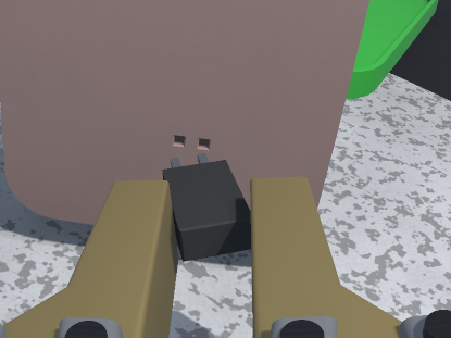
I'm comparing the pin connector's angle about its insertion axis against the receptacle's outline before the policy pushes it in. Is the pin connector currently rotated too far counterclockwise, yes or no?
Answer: Yes.
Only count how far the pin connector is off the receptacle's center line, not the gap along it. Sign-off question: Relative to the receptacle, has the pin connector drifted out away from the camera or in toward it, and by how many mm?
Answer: In toward the camera, 3 mm
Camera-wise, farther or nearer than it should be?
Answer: Nearer
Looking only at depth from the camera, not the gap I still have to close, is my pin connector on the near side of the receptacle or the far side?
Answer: It's on the near side.
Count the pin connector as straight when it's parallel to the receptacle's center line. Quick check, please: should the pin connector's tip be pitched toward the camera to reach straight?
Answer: Yes
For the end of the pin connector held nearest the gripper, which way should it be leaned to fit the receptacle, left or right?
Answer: left
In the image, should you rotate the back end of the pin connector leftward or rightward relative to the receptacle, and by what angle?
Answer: Leftward, 14°
